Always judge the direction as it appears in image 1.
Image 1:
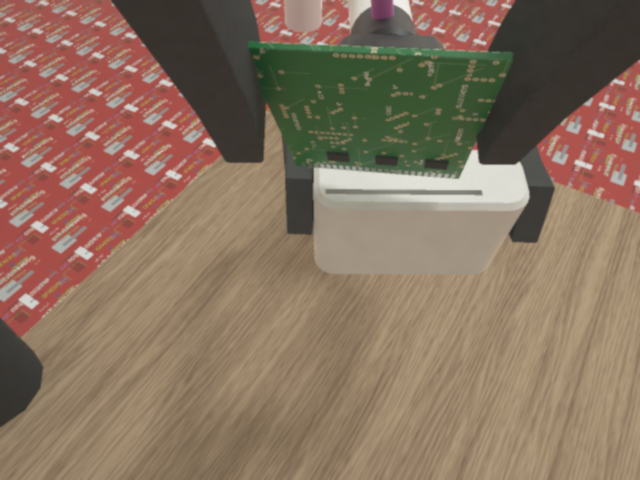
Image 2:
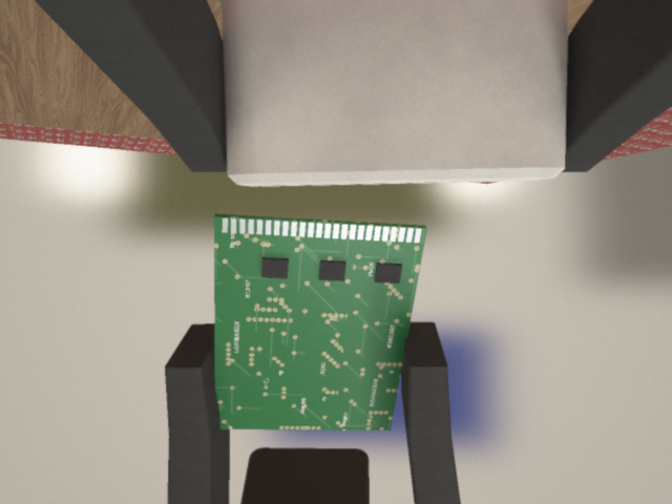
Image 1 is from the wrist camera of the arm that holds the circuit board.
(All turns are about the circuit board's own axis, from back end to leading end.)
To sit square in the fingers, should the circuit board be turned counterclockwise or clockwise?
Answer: counterclockwise
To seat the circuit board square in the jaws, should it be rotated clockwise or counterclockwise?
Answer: counterclockwise
